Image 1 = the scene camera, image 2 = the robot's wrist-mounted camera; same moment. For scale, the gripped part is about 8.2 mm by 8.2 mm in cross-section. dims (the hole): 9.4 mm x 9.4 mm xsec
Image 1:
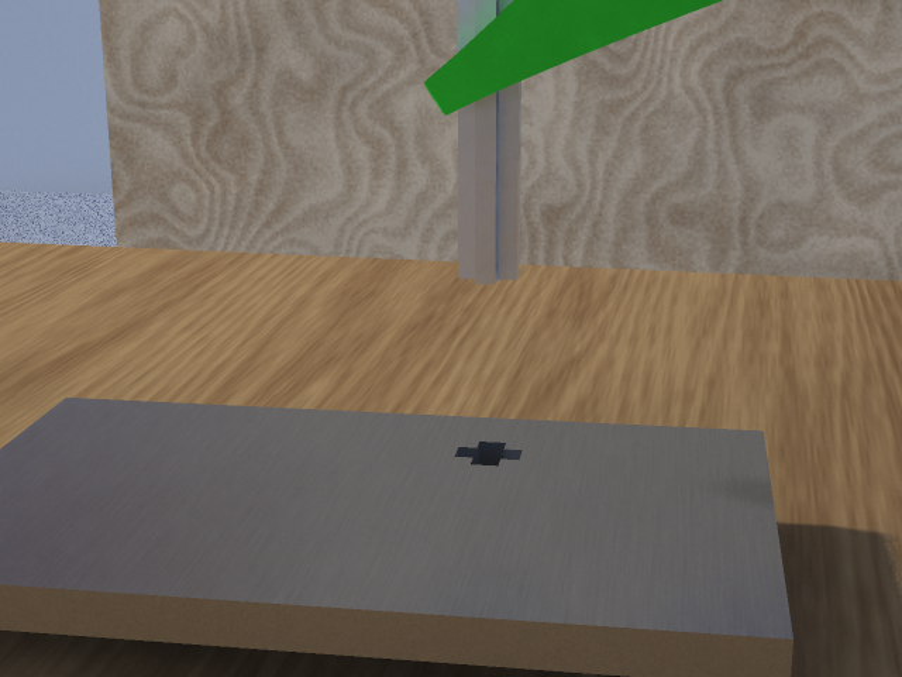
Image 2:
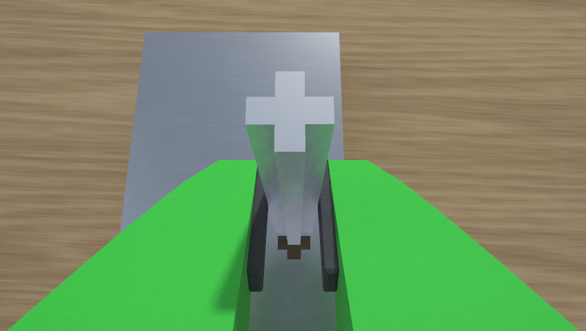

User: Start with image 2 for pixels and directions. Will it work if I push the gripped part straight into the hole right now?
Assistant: Yes. It's lined up and straight, so guide it straight in.
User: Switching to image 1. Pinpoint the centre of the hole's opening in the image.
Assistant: [488, 453]
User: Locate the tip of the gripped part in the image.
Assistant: [489, 276]
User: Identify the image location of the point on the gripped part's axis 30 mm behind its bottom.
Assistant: [489, 57]
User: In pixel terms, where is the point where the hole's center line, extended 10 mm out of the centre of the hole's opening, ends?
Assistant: [488, 387]
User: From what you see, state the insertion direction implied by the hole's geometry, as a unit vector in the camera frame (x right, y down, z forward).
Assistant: [0.00, 0.96, 0.28]
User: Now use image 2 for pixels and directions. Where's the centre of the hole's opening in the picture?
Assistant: [294, 242]
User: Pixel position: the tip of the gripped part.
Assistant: [294, 226]
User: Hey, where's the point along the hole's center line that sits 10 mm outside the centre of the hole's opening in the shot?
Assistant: [294, 237]
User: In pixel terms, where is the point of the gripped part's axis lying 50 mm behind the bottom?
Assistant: [291, 153]
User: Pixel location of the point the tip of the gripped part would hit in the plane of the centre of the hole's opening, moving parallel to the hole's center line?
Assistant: [293, 242]
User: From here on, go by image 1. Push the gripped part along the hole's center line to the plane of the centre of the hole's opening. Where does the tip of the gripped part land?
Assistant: [488, 453]
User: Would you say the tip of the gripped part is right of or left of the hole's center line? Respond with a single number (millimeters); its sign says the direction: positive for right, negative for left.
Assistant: 0
